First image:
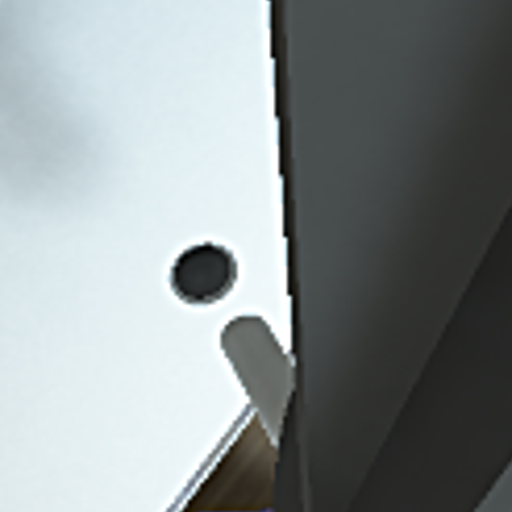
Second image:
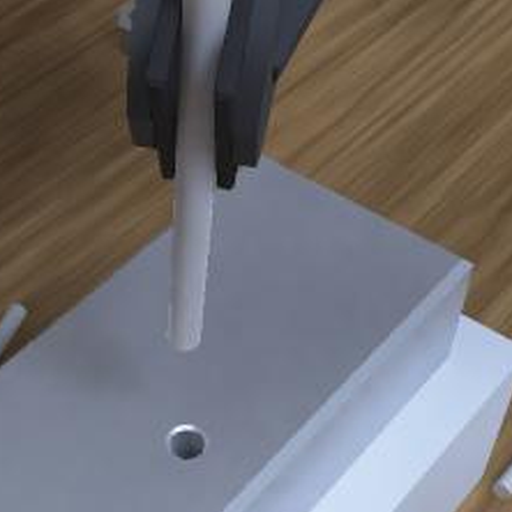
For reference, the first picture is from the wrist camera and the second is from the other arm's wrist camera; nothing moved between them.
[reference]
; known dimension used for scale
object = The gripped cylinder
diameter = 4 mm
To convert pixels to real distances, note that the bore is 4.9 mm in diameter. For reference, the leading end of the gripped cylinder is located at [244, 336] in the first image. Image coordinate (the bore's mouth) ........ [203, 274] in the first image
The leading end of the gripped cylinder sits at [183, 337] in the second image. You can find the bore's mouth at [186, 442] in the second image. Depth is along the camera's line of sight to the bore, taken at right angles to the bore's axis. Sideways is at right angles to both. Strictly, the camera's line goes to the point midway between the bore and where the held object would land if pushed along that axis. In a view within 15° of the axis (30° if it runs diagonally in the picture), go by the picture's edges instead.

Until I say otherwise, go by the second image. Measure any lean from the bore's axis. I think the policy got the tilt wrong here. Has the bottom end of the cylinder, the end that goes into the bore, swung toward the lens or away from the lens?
away
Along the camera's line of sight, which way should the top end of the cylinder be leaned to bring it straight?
Away from the camera
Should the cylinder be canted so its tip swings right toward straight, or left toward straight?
Right
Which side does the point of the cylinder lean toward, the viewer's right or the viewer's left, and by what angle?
The viewer's left, 4°
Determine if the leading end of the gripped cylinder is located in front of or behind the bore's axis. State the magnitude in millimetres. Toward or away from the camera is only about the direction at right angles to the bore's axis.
2.0 mm behind
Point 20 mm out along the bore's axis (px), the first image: [247, 365]
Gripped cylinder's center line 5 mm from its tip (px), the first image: [261, 366]
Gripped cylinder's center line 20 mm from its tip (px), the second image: [191, 225]
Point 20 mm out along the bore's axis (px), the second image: [182, 344]
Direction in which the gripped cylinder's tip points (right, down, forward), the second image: [-0.07, 0.48, 0.87]
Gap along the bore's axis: 18.9 mm
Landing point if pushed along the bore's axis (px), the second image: [187, 430]
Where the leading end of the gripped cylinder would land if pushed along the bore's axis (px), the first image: [203, 252]
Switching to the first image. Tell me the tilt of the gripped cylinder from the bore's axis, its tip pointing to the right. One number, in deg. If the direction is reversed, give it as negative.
-2
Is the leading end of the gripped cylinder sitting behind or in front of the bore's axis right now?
In front
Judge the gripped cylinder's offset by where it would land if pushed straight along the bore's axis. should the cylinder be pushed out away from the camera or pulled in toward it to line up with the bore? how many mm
pushed out away from the camera, 1.9 mm
